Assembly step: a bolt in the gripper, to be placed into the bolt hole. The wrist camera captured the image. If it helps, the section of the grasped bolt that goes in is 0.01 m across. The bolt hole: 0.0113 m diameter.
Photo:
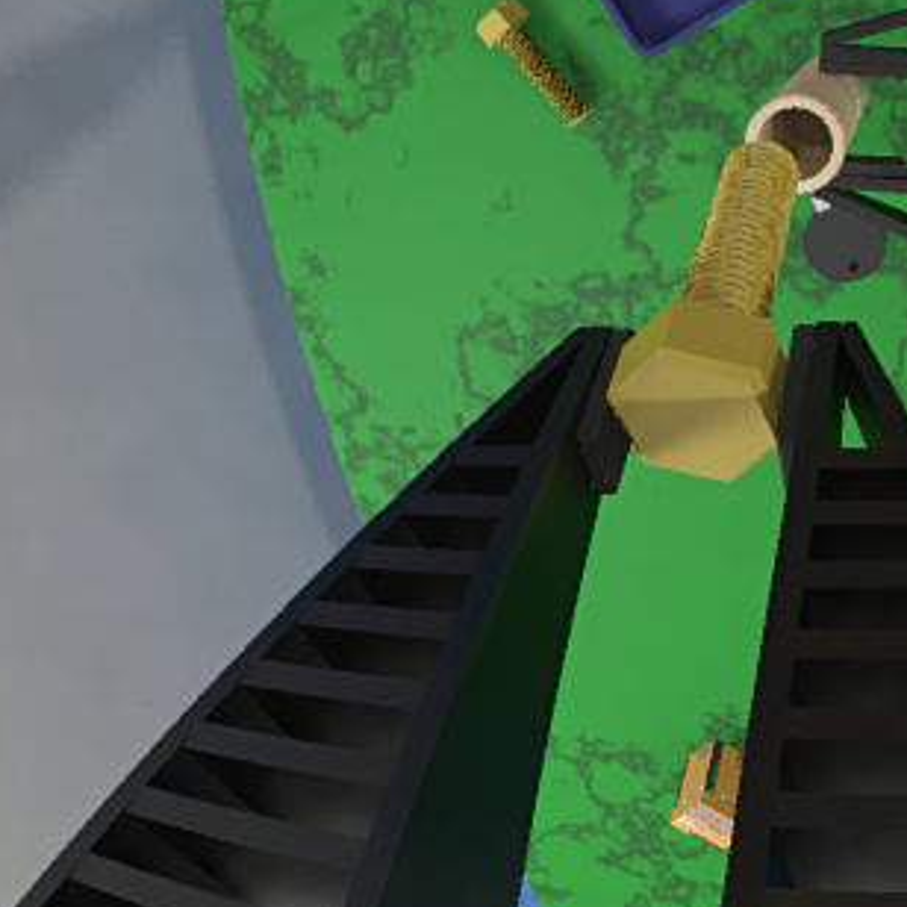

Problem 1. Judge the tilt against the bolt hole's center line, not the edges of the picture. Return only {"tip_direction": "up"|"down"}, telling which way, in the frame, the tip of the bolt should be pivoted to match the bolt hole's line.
{"tip_direction": "down"}
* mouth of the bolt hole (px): (795, 144)
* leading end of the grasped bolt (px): (762, 171)
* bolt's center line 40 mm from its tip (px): (708, 376)
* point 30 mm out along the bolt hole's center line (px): (761, 194)
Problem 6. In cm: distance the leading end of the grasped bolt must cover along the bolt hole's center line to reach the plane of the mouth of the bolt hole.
Can't tell exactly when looking along the axis: roughly 0.40 to 2.00 cm. A side view would settle it.
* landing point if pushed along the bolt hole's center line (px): (780, 146)
